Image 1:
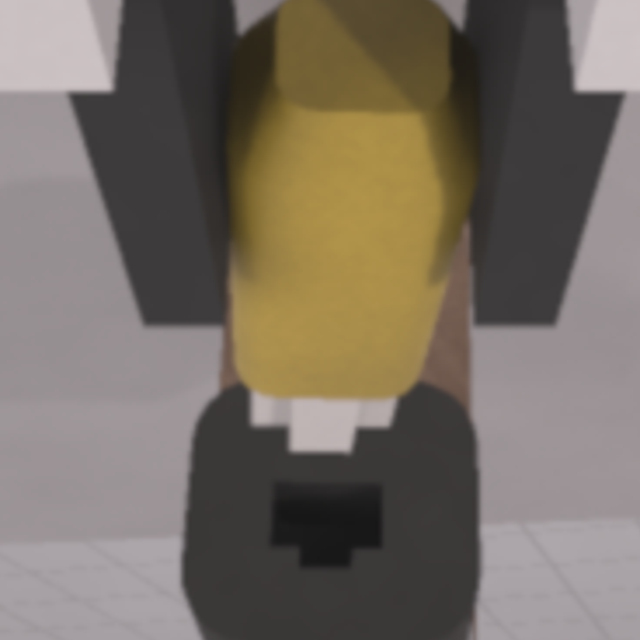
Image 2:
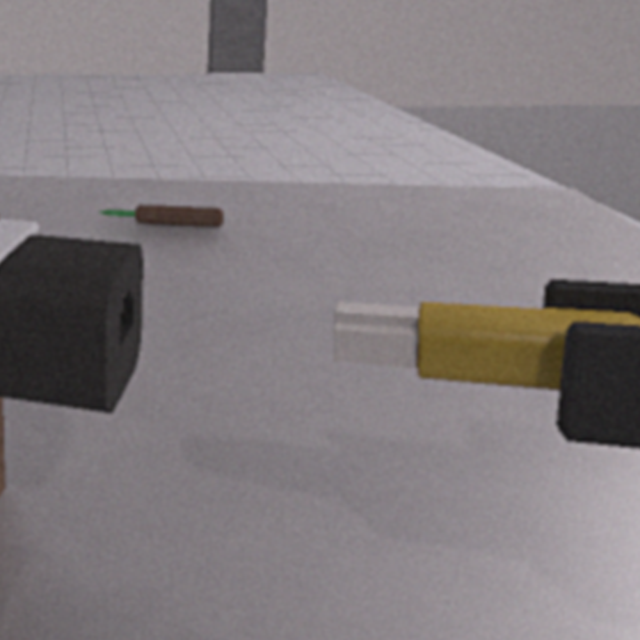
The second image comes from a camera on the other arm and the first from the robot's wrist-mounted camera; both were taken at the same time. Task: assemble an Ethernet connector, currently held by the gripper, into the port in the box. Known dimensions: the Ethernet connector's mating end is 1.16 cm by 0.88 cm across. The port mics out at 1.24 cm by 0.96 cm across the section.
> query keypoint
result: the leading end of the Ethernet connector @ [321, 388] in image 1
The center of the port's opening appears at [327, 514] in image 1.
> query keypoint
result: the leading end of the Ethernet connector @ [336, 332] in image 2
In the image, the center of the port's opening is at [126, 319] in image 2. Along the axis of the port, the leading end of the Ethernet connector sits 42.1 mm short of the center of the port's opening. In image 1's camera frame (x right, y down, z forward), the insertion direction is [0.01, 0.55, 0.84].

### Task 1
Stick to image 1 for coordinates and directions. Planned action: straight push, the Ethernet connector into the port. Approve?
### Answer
No. Tilt the Ethernet connector's rear end 4° left and 5° away from the camera, pivoting on its tip. Move the Ethernet connector 2.8 mm away from the camera. Then push it straight in.
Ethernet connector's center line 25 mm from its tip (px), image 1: [335, 276]
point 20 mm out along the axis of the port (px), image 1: [321, 450]
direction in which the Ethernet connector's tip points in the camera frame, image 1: [-0.06, 0.48, 0.88]
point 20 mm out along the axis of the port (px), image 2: [222, 330]
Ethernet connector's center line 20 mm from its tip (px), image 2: [446, 341]
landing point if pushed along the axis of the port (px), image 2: [126, 309]
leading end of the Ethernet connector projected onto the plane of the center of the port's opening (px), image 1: [332, 539]
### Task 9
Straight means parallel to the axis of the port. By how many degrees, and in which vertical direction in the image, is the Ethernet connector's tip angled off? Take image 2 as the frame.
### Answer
2° down
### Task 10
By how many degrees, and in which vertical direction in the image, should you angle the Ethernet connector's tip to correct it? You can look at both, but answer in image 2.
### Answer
2° up
